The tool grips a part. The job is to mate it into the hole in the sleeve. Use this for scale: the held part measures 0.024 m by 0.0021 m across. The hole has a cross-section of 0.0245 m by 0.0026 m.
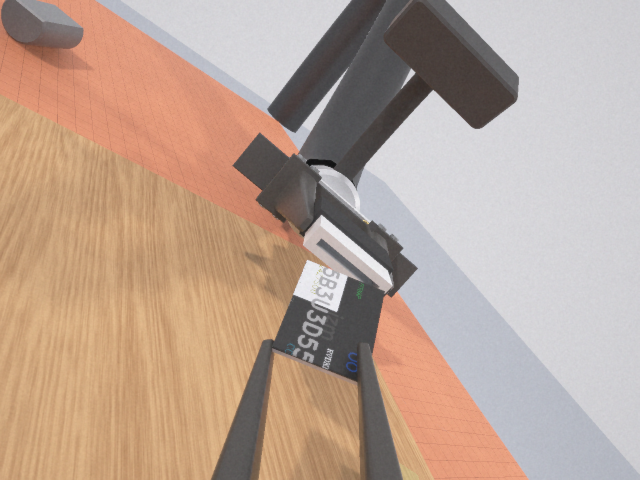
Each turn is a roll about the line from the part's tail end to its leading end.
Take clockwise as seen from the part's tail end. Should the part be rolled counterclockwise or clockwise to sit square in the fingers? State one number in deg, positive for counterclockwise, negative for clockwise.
17

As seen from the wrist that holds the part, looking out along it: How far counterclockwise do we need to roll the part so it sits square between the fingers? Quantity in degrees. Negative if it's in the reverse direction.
17
